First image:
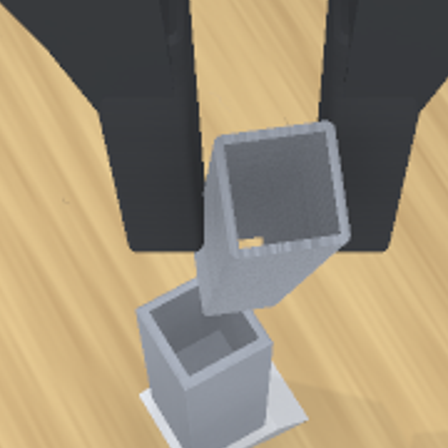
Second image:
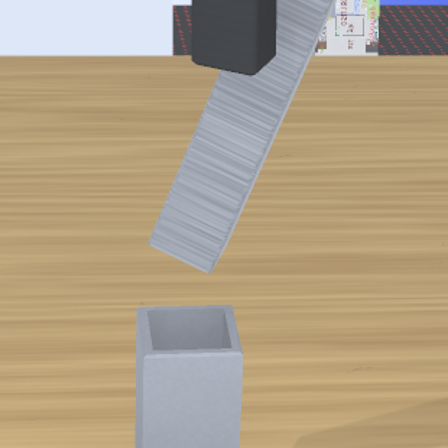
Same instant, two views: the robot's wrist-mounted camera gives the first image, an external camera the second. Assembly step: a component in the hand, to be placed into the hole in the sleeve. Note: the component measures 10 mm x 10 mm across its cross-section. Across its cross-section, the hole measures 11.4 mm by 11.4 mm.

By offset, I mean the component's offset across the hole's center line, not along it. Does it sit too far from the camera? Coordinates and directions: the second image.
Yes.
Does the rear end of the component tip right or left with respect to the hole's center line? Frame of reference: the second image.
right
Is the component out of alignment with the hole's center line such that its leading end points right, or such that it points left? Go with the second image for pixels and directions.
left
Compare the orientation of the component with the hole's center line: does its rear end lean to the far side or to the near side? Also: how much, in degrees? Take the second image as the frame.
5° to the near side
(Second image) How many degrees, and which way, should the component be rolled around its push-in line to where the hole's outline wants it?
21° counterclockwise.
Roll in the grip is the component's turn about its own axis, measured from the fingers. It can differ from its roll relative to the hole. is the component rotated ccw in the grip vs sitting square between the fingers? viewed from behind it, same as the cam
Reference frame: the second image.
yes
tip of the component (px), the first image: [235, 273]
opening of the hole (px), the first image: [203, 324]
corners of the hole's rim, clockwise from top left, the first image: [148, 311], [218, 274], [259, 338], [189, 376]
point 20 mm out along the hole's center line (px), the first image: [200, 260]
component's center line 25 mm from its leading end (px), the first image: [250, 247]
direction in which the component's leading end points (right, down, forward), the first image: [-0.09, -0.06, 0.99]
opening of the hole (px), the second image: [189, 329]
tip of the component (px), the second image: [188, 243]
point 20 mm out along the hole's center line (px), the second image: [191, 206]
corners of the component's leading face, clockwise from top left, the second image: [166, 213], [228, 243], [210, 274], [146, 244]
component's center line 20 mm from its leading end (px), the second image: [236, 131]
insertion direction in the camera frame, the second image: [-0.05, 0.85, 0.52]
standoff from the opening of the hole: 11 mm
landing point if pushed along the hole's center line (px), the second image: [186, 311]
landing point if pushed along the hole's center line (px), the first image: [234, 309]
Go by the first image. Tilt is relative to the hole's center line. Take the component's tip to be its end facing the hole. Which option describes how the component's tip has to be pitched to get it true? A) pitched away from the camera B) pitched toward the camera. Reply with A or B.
B
